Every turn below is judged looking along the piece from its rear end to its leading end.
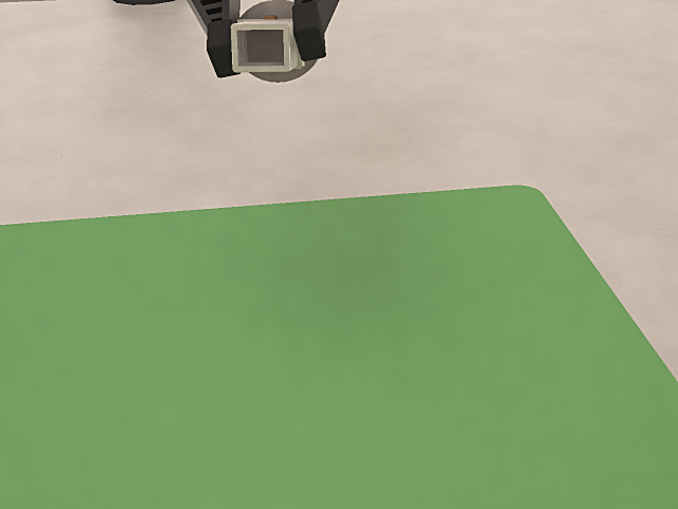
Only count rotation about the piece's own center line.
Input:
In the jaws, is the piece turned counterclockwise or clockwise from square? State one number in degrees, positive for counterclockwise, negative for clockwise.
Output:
10
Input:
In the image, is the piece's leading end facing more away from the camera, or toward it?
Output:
toward
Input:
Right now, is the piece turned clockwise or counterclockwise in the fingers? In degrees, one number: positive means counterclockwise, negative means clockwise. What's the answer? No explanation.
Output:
10
